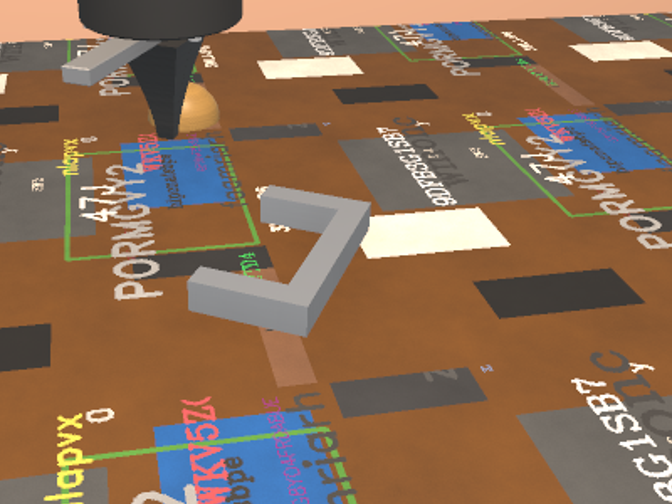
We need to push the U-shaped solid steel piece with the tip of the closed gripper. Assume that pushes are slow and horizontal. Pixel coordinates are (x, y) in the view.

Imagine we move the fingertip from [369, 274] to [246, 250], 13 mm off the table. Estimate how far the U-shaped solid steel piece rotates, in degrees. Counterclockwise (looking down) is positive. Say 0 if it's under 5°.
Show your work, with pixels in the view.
In the view, it goes mostly left.
The center of mass is at [303, 256]. Projected to the push's height, it's at [303, 250].
The push's line passes below the center of mass.
Pushing left, below the center of mass, turns it clockwise.
Answer: -32
